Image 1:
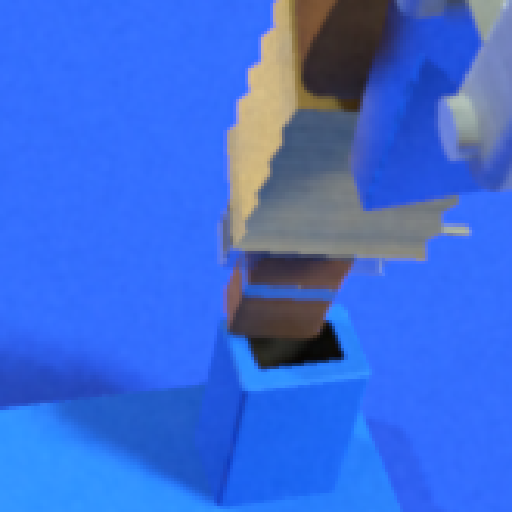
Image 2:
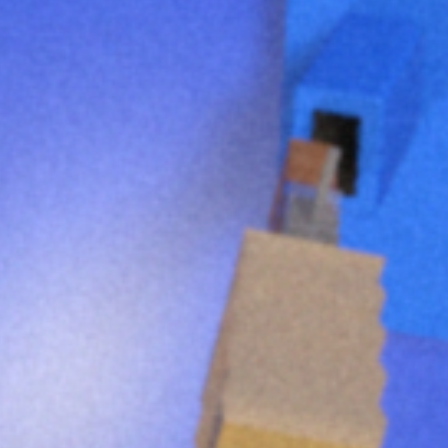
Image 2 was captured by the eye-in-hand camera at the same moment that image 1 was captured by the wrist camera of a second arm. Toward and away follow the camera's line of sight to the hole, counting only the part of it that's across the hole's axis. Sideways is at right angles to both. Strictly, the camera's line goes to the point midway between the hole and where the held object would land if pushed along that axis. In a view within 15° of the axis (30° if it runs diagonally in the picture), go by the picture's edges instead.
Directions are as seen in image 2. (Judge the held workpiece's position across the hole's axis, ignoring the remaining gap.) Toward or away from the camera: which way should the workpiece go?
Toward the camera

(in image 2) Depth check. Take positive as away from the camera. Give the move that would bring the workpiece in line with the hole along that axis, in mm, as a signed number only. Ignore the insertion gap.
-3.8
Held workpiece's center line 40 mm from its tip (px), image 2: (287, 379)

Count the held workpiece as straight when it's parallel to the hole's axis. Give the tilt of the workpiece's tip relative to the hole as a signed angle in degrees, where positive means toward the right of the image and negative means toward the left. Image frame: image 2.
-13°

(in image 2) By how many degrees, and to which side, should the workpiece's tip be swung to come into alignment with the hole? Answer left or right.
13 degrees, right
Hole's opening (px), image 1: (294, 344)
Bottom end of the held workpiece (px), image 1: (266, 320)
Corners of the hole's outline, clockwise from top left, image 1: (243, 330), (330, 319), (347, 359), (258, 371)

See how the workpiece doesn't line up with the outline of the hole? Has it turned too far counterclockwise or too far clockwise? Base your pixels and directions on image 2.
clockwise

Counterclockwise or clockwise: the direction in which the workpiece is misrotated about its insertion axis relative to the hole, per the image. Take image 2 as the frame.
clockwise

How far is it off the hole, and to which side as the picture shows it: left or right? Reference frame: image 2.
2.1 mm to the left
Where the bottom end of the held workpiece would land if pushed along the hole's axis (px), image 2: (305, 169)
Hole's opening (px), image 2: (334, 153)
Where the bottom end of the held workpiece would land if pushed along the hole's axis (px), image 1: (265, 325)
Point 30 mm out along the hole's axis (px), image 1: (338, 175)
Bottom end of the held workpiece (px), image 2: (303, 172)
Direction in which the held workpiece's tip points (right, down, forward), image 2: [-0.04, -0.31, 0.95]
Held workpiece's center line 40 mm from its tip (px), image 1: (342, 157)
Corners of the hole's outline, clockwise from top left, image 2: (311, 107), (362, 115), (357, 199), (307, 190)

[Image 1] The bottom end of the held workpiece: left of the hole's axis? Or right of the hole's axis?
Left

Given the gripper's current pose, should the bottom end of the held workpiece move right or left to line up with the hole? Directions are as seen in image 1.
Right
